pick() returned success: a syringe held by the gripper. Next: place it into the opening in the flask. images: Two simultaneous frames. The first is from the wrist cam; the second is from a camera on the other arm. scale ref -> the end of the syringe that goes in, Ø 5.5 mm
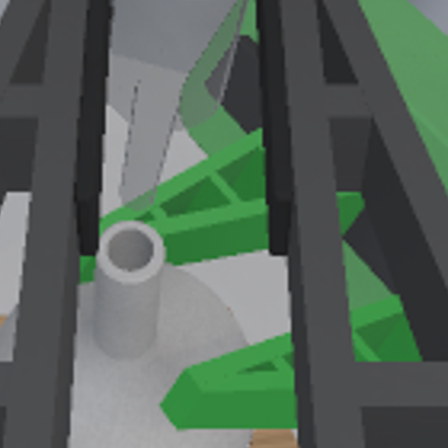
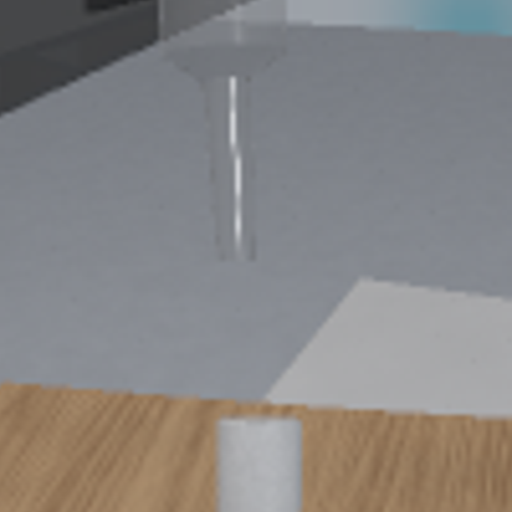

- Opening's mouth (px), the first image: (130,249)
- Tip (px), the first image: (136,195)
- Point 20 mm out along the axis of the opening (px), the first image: (136,164)
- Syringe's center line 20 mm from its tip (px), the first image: (157,97)
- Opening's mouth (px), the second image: (259,418)
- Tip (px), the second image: (236,260)
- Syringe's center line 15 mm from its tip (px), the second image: (229,129)
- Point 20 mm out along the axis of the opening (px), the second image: (258,240)
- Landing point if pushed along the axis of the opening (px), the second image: (236,417)
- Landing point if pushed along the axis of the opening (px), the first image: (131,270)
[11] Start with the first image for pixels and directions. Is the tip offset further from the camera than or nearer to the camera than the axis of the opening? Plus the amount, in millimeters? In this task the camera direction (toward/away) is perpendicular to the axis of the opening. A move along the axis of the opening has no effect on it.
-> Nearer, 3.0 mm
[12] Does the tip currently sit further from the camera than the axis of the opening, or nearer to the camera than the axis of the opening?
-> Nearer
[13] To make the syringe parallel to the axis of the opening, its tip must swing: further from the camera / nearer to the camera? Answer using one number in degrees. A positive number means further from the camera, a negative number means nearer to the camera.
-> 0
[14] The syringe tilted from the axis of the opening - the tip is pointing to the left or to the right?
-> Left
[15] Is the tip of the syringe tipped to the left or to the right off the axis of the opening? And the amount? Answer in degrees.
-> Left, 4 degrees
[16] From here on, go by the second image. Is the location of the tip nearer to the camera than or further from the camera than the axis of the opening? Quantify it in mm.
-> Further, 1.7 mm
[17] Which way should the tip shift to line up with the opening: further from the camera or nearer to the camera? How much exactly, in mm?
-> Nearer, 1.7 mm
